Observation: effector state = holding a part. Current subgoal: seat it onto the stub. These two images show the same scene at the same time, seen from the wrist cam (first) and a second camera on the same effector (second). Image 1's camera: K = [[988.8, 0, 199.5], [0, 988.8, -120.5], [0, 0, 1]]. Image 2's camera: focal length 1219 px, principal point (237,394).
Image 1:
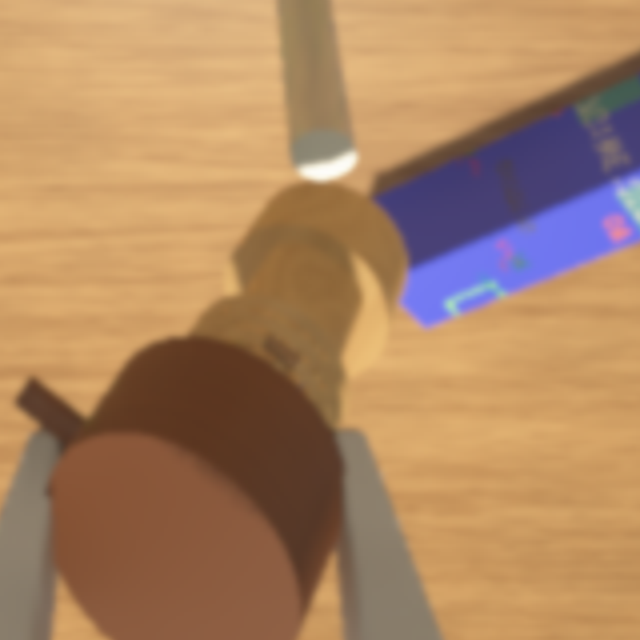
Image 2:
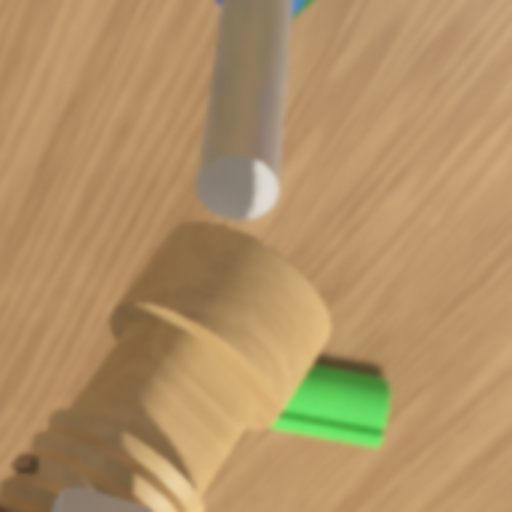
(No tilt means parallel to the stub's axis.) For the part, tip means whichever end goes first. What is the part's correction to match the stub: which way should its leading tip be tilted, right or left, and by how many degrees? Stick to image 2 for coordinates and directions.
Left, 25 degrees
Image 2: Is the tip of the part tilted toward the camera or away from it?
toward
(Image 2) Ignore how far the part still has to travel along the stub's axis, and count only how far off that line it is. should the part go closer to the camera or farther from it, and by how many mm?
closer to the camera, 1 mm
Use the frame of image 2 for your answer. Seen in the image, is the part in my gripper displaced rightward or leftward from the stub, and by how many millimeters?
Rightward, 3 mm
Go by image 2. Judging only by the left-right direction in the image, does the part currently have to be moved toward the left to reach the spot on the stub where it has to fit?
Yes
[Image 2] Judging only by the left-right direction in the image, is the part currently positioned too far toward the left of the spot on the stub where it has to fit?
No
